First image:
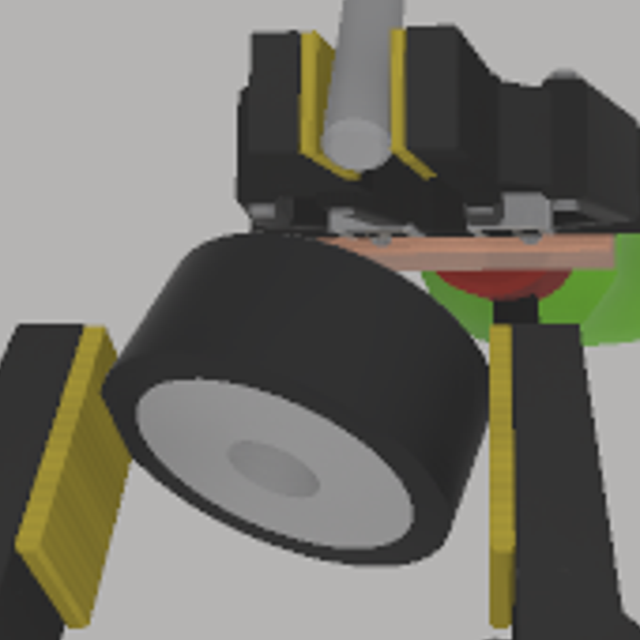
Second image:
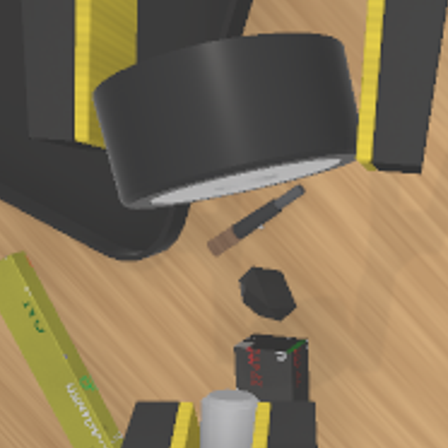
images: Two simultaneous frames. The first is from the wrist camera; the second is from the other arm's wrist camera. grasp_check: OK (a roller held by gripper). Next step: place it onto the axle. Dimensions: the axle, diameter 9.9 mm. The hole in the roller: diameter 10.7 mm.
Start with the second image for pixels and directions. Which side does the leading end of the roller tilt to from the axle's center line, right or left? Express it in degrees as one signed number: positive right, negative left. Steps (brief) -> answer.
Leading end at [247, 182]
10 mm back along its center line: [231, 120]
If it were straight, that would be at [250, 119]
The difference has a component of 18.3 px left
At about 6.31 px/mm, that's 18.3 / 6.31 = 2.9 mm
Its back end leans asin(2.9 / 10) = 17° that way, so its leading end points right
Final answer: 17
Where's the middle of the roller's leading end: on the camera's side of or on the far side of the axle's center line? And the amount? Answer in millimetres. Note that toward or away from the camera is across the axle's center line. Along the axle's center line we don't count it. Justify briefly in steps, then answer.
The second image: leading end at [247, 182], axle at [231, 395]
The first image: leading end at [333, 347], axle at [356, 151]
Let g be the gap along the axis, d the offset away from the second image's camera, and s the offset to the right in the second image
s ≈ 0.8 mm
In the second image it looks 34.6 mm out along the axis: 0.97 g + 0.26 d = 34.6
In the first image it looks 23.1 mm out along the axis: 0.68 g - 0.67 d - 0.3 s = 23.1
Solving: g = 35.4 mm, d = 1.1 mm
Final answer: far side, 1.1 mm
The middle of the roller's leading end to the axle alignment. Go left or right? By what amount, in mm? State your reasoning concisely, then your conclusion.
Leading end at [247, 182], axle at [231, 395]
Gap along the axis ≈ 35.5 mm
Pushed straight on, it lands at [236, 393]
Its miss has a component of 4.6 px right
Scale that way ≈ 5.92 px/mm
Offset = 4.6 / 5.92 = 0.8 mm
Final answer: left, 0.8 mm
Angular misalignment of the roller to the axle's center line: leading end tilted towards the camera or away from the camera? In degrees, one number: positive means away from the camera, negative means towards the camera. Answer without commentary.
-3
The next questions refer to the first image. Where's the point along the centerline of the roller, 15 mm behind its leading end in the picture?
[280, 455]
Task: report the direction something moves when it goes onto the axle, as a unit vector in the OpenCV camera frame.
[0.00, -0.73, 0.69]
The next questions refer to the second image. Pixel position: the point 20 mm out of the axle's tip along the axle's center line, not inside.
[237, 277]
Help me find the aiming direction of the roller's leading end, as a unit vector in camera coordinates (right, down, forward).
[0.22, 0.96, 0.16]
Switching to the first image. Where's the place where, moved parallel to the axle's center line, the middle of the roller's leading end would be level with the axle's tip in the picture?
[358, 143]
